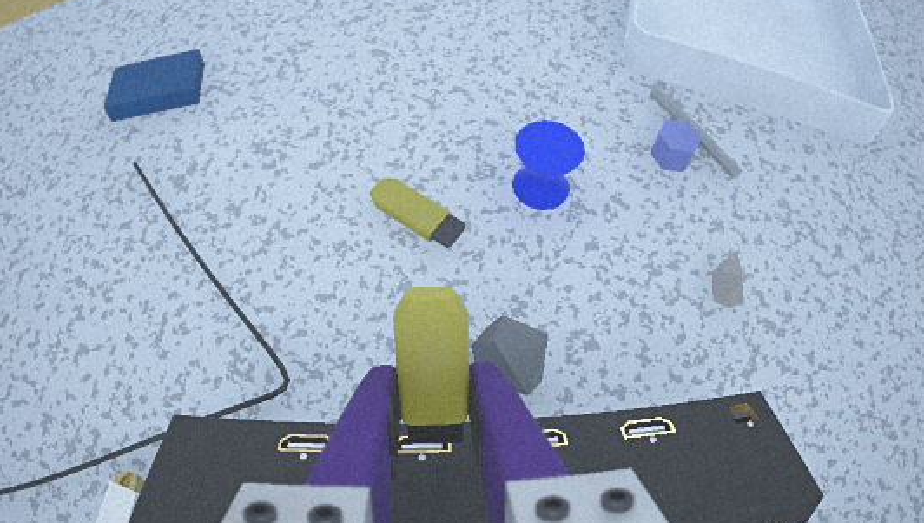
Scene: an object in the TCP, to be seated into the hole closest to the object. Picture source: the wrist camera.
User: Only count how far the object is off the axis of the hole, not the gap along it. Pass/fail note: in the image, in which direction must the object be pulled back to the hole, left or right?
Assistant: Left
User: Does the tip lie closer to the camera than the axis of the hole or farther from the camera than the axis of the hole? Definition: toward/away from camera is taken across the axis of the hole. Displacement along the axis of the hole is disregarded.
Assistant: Closer
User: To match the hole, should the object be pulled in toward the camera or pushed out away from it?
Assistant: Pushed out
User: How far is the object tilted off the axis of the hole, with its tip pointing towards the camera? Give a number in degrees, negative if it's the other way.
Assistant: 0
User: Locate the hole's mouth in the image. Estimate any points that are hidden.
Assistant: (421, 444)
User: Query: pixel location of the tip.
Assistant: (435, 437)
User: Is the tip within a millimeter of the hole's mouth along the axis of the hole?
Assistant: No
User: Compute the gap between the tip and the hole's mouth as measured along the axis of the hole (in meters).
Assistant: 0.0079
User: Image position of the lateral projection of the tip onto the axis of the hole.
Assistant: (420, 425)
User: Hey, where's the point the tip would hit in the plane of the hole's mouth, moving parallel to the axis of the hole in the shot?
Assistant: (436, 456)
